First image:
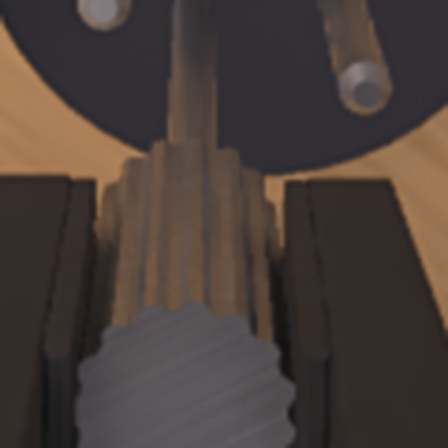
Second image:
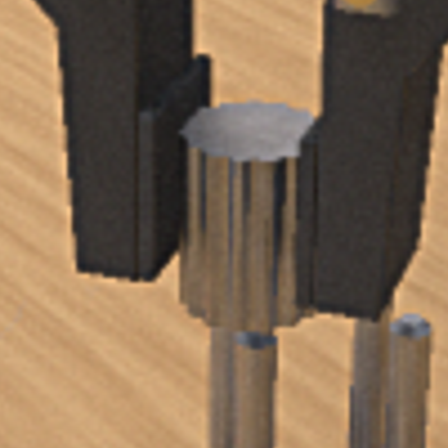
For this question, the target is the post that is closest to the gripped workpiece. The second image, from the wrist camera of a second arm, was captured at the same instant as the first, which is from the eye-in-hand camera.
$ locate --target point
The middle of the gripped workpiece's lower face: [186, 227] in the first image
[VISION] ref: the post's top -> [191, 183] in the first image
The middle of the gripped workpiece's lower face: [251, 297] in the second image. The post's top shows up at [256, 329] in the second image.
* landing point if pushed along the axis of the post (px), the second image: [250, 333]
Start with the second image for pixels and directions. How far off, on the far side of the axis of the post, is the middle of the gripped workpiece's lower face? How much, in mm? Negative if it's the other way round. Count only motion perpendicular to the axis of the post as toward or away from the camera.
-1
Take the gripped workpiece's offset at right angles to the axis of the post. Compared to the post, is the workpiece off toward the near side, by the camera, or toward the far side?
Toward the near side, 1 mm.
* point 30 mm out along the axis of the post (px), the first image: [188, 413]
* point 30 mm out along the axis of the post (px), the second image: [263, 106]
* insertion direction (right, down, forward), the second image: [-0.04, 0.94, 0.34]
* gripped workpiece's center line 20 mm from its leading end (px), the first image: [183, 387]
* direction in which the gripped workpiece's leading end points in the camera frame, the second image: [-0.04, 0.93, 0.36]
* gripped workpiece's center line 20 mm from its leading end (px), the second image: [254, 149]
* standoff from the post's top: 5 mm
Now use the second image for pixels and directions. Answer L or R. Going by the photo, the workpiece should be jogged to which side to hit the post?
R
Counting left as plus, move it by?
-1 mm
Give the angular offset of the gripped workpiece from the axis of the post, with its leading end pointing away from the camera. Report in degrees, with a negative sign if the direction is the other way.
1.3
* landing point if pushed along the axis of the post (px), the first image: [187, 196]
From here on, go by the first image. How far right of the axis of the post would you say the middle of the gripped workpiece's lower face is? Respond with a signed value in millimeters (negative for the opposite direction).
0
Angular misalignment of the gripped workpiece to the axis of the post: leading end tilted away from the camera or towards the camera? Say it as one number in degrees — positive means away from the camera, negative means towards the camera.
-1.3
